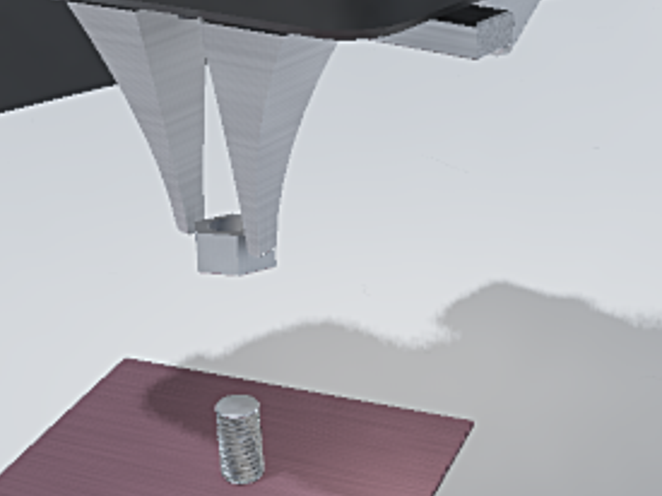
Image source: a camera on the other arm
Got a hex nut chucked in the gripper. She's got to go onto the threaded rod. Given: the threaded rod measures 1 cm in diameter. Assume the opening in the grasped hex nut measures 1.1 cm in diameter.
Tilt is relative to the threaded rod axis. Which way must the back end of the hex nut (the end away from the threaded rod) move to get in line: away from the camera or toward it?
Toward it
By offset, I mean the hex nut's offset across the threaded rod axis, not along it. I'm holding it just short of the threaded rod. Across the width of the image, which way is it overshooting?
To the right.
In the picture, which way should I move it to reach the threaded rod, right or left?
left
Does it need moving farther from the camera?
Yes.
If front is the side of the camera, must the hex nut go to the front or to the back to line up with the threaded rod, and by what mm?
To the back, 2.1 mm.
